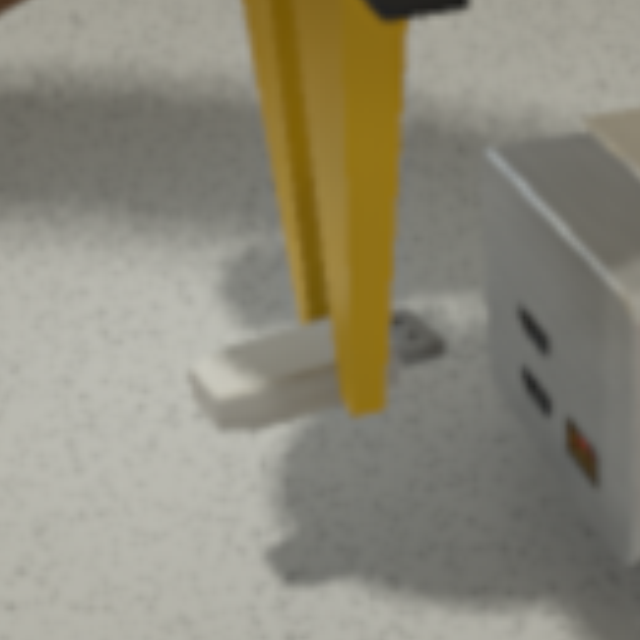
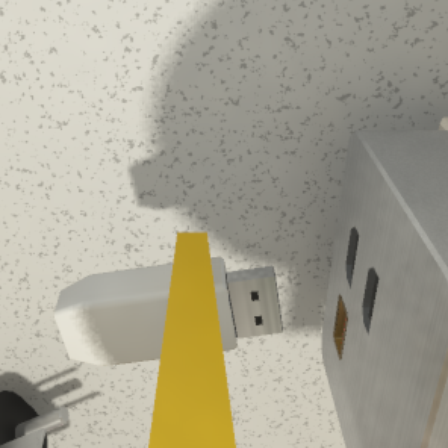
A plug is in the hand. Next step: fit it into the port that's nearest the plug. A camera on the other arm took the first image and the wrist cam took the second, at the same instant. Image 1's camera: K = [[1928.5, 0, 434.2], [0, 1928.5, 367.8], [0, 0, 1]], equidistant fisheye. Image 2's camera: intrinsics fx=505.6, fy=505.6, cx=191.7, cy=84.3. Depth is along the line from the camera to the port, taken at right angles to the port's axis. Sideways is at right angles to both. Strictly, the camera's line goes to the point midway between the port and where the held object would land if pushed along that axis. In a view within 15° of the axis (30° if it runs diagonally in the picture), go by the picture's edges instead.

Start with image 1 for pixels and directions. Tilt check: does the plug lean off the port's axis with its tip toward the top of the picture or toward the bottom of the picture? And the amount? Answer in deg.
up, 4°
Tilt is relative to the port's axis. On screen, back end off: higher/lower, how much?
Lower, 4°
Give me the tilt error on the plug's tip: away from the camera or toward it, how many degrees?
Away from the camera, 9°
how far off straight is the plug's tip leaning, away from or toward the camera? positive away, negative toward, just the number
+9°
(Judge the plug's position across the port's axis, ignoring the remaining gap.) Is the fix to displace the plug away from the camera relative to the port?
No
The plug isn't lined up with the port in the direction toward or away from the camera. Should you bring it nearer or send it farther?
Nearer
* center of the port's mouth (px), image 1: (534, 332)
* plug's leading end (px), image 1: (427, 334)
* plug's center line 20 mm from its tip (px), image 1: (321, 365)
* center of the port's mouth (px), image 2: (369, 297)
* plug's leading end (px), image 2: (277, 295)
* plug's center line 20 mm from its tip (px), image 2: (173, 309)
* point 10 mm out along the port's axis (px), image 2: (318, 297)
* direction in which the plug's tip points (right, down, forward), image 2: [0.99, -0.16, -0.06]
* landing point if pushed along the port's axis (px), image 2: (375, 295)
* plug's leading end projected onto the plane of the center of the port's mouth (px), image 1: (528, 313)
